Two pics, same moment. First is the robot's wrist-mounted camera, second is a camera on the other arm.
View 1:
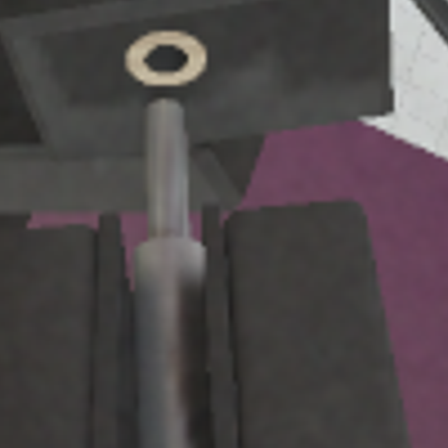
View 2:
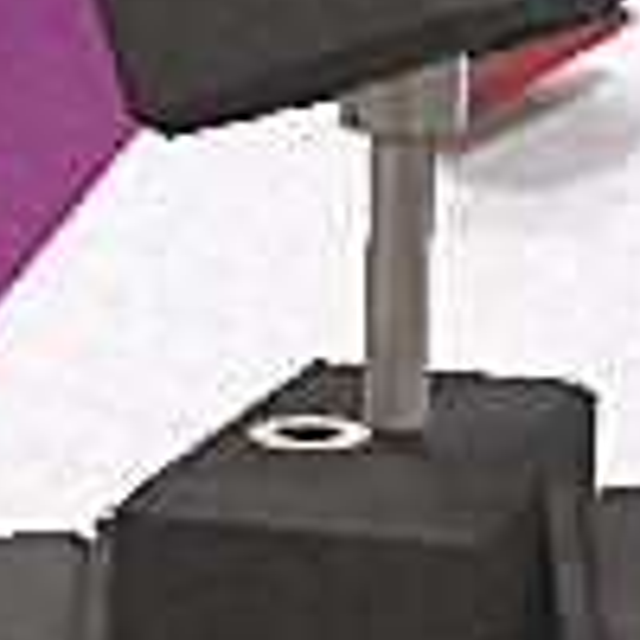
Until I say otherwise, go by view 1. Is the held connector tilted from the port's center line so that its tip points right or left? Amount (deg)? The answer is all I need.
right, 0.3°

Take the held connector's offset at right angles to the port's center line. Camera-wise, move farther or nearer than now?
Nearer

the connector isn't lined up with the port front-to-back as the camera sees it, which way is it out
back, away from the camera

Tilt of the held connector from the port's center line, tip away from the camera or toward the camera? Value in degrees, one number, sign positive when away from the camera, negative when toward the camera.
0.0

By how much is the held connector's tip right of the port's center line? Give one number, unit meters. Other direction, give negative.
0.000
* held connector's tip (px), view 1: [163, 107]
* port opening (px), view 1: [166, 59]
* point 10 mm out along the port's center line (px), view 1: [170, 141]
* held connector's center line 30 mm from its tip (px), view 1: [174, 369]
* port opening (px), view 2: [309, 433]
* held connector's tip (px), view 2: [395, 431]
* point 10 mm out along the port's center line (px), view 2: [311, 273]
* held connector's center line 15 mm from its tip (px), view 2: [401, 181]
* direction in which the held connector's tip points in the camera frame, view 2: [-0.01, 0.91, 0.42]
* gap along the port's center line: 0.001 m
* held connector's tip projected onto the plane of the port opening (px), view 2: [394, 446]
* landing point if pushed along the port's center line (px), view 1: [163, 100]

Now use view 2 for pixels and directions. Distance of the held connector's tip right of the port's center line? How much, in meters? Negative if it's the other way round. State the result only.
0.005

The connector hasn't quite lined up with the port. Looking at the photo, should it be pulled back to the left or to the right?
It should be pulled back to the left.

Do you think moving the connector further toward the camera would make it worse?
Yes
